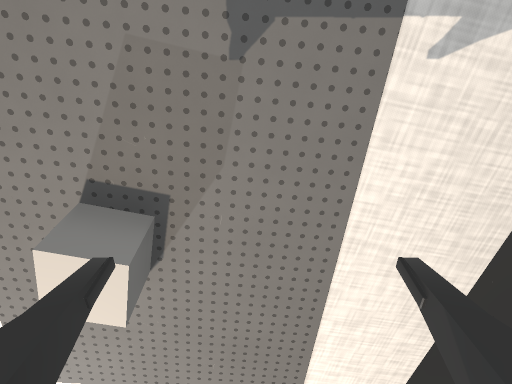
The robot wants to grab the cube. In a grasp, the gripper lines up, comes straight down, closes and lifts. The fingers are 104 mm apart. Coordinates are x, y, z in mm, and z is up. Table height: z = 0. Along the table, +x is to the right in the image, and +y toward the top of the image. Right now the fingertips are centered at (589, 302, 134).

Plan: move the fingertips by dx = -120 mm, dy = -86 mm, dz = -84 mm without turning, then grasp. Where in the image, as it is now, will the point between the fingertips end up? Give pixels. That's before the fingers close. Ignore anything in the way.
(90, 278)

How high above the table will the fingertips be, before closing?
50 mm

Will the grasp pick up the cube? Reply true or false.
true

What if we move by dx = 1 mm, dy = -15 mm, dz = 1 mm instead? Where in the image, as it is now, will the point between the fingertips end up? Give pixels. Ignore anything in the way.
(257, 294)

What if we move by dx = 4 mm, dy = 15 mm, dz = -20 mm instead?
(266, 199)

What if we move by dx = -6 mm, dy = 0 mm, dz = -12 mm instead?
(241, 241)

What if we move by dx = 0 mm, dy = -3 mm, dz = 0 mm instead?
(255, 268)

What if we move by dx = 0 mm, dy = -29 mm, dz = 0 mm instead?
(255, 316)

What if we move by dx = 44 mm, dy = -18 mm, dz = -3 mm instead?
(365, 292)

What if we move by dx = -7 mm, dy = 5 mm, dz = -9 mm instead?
(237, 236)

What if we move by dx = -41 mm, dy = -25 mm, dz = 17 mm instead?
(142, 347)
